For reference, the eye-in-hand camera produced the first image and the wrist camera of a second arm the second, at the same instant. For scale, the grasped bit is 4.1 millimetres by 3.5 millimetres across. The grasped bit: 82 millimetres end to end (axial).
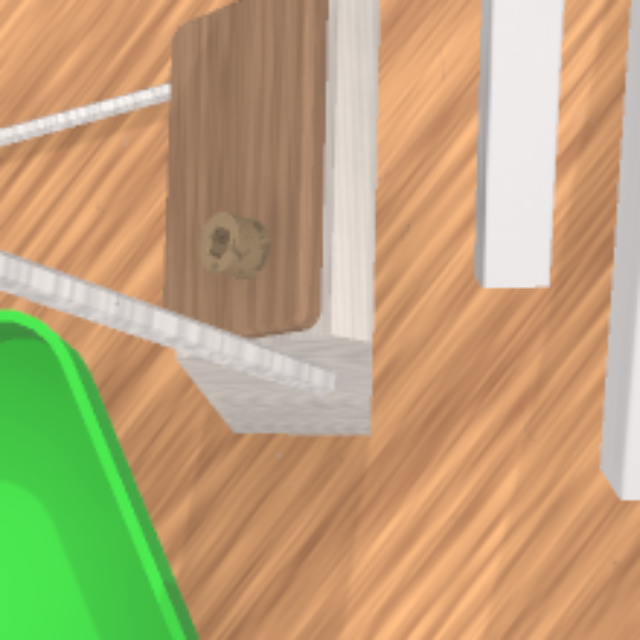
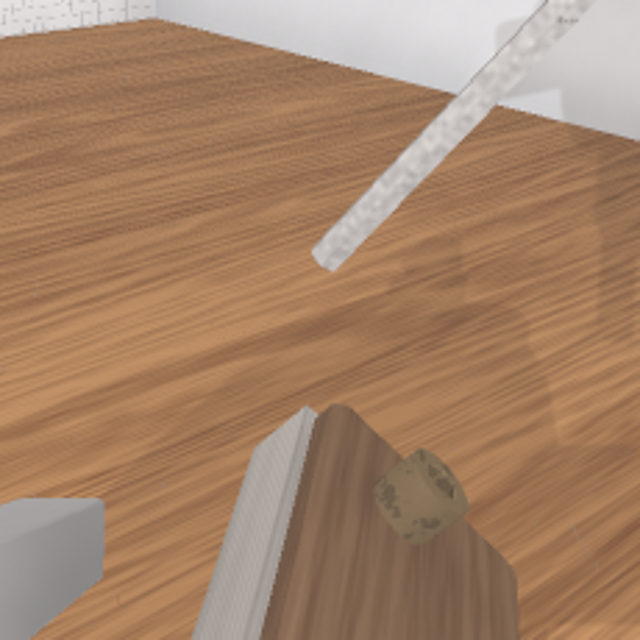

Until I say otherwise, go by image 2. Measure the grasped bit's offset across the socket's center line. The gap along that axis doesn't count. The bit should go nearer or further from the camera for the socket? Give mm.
Nearer, 15.0 mm.

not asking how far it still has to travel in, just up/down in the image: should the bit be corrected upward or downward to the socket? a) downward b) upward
a

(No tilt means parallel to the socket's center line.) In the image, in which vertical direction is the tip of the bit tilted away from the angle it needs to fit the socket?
Down

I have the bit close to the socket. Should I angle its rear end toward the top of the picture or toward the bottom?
Bottom

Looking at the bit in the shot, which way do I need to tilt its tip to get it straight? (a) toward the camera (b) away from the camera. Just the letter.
a
